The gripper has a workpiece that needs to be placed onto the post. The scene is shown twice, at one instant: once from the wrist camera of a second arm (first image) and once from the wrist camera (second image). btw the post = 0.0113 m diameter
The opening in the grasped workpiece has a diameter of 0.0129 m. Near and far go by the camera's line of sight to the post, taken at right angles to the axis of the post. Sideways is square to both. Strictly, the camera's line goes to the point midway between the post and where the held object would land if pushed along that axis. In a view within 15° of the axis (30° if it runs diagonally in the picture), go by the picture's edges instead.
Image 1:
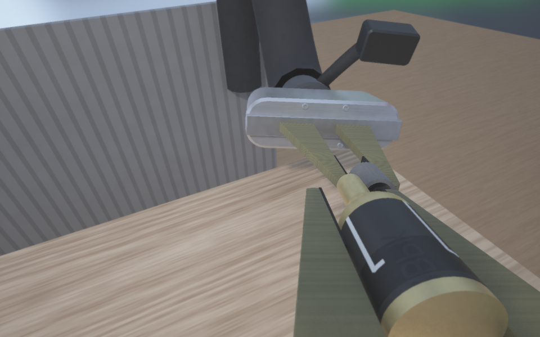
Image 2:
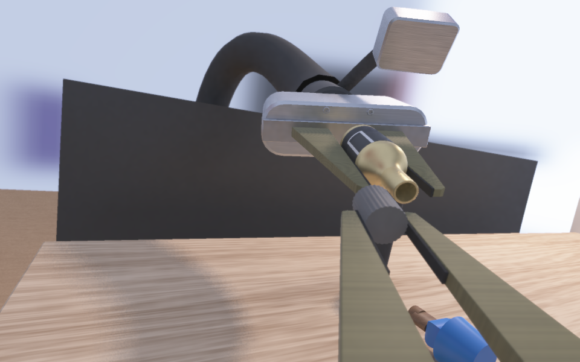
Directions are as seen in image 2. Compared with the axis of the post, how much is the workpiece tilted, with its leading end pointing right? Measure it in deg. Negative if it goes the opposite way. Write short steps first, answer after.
Leading end at [371, 202]
20 mm back along its center line: [385, 225]
If it were straight, that would be at [386, 225]
The difference has a component of 0.6 px left
At about 2.64 px/mm, that's 0.6 / 2.64 = 0.2 mm
Its rear end leans asin(0.2 / 20) = 1° that way, so its leading end points right
Answer: 1
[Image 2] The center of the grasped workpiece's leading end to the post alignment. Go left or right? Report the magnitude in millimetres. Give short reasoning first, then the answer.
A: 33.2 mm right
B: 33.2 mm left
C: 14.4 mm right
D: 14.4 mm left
Leading end at [371, 202], post at [406, 192]
Gap along the axis ≈ 0.2 mm
Pushed straight on, it lands at [370, 202]
Its miss has a component of 33.4 px left
Scale that way ≈ 2.32 px/mm
Offset = 33.4 / 2.32 = 14.4 mm
Answer: C
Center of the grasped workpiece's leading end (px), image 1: [378, 194]
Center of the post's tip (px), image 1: [348, 184]
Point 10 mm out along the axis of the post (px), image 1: [342, 175]
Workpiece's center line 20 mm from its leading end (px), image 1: [363, 176]
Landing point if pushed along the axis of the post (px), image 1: [378, 195]
